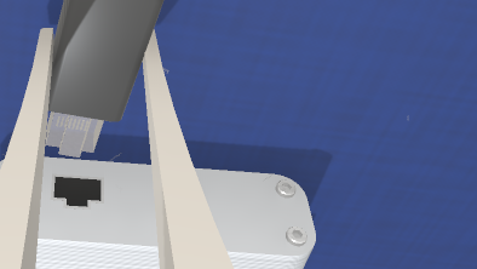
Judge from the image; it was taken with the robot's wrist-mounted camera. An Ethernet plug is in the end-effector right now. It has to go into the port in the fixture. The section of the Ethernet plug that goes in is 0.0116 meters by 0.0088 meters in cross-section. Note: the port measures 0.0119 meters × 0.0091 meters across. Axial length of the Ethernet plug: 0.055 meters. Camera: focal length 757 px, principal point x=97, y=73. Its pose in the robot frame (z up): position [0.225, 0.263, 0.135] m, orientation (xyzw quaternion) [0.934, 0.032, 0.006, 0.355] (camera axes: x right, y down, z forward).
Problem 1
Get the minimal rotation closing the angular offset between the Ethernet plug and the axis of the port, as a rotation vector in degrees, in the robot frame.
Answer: [-1, 0, 7]
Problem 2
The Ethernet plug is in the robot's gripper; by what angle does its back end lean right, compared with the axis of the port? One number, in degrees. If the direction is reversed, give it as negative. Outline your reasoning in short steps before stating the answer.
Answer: Tip at x=69, y=139
30 mm back along its center line: x=97, y=47
If it were straight, that would be at x=80, y=44
The difference has a component of 17.7 px right
At about 4.63 px/mm, that's 17.7 / 4.63 = 3.8 mm
Its back end leans asin(3.8 / 30) = 7° that way, so its tip points left
Answer: 7
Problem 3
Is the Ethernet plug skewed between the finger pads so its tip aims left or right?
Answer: left
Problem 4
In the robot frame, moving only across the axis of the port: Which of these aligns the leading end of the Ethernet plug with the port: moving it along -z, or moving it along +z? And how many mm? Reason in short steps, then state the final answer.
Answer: Move right ≈ 3.4 mm, along [1.00, -0.03, 0.05]
Move farther from the camera ≈ -1.5 mm, along [0.05, 0.00, -1.00]
z: 3.4 × 0.05 + -1.5 × -1.0 = 1.7 mm
Answer: 1.7 mm +z
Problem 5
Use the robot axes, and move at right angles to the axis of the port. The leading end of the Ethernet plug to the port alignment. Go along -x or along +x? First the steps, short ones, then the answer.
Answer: Move right ≈ 3.4 mm, along [1.00, -0.03, 0.05]
Move farther from the camera ≈ -1.5 mm, along [0.05, 0.00, -1.00]
x: 3.4 × 1.0 + -1.5 × 0.05 = 3.3 mm
Answer: +x
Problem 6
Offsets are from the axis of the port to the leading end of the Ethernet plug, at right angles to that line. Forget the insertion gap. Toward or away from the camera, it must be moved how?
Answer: Toward the camera
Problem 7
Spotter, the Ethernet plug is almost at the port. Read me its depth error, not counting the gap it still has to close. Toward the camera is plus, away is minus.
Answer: -1.5 mm
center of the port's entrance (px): x=77, y=188
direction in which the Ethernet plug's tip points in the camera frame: [-0.22, 0.72, 0.66]
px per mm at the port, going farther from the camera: 3.0
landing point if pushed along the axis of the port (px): x=65, y=182
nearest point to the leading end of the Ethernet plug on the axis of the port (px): x=83, y=145
